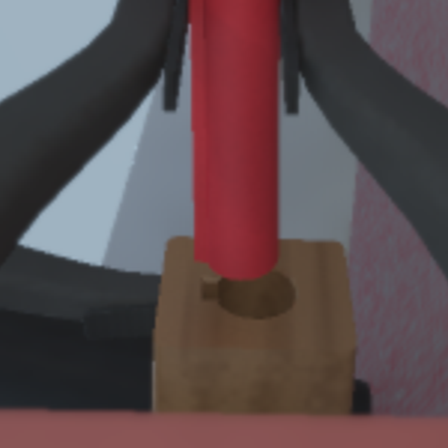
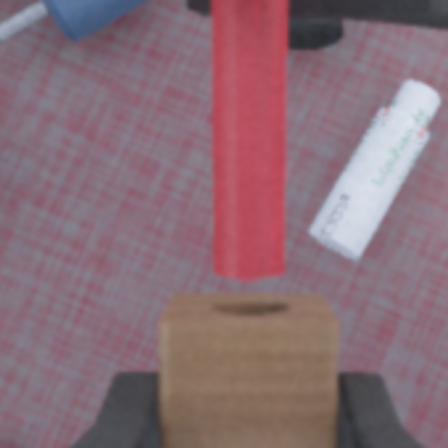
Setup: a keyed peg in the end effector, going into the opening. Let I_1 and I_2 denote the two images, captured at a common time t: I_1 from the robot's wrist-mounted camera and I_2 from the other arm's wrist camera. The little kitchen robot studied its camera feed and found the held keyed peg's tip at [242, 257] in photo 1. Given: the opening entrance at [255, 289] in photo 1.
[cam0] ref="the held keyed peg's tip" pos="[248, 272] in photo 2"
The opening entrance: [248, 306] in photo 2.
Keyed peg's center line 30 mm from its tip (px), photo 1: [241, 36]
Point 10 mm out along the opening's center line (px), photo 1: [258, 221]
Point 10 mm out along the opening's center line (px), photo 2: [248, 229]
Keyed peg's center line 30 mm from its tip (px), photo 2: [249, 22]
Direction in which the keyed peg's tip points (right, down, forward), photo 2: [0.00, 0.98, 0.22]
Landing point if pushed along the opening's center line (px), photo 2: [248, 309]
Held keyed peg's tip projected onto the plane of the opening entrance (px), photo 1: [241, 289]

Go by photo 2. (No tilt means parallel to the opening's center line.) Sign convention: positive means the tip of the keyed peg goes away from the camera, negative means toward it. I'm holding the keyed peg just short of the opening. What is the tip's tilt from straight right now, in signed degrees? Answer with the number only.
2

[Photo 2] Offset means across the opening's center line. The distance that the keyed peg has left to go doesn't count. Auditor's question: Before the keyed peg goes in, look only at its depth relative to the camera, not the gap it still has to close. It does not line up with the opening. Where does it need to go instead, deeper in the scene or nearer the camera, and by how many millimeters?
Deeper in the scene, 1.8 mm

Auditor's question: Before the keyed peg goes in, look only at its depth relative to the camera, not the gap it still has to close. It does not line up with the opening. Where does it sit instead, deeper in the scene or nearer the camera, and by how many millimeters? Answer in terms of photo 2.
Nearer the camera, 1.8 mm
